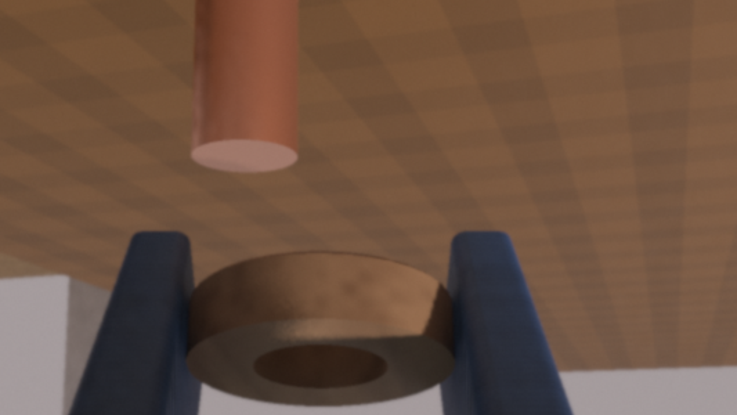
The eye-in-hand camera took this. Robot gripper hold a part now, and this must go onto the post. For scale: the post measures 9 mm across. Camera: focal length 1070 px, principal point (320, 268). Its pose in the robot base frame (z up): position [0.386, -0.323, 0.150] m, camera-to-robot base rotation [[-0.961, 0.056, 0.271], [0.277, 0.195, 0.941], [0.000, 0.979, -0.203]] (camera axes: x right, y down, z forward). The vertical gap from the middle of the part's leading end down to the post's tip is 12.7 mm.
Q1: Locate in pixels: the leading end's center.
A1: (320, 304)
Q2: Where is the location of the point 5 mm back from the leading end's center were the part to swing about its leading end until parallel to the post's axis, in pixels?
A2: (320, 365)
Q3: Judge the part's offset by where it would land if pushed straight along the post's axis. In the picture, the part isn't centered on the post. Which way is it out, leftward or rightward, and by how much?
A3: Rightward, 6.4 mm
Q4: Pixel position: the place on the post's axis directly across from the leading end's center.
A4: (242, 305)
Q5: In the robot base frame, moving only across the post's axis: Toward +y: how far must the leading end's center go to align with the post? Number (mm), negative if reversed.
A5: -1.5
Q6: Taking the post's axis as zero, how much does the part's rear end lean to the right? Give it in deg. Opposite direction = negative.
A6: -1
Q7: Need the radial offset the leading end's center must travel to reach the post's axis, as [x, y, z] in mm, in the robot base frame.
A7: [6.3, -1.5, 0.0]
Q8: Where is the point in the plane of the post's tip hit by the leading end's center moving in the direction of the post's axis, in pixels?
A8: (320, 155)
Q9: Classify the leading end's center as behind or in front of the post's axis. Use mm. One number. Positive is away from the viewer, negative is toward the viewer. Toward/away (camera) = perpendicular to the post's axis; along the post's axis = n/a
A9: -0.5
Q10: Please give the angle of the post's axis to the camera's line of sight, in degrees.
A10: 72
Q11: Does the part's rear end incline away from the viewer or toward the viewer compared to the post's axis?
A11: Toward
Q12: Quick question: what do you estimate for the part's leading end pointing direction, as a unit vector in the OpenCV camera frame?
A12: [0.01, -0.91, 0.41]
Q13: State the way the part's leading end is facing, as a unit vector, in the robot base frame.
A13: [0.05, 0.21, -0.98]
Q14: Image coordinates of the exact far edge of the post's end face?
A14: (246, 172)
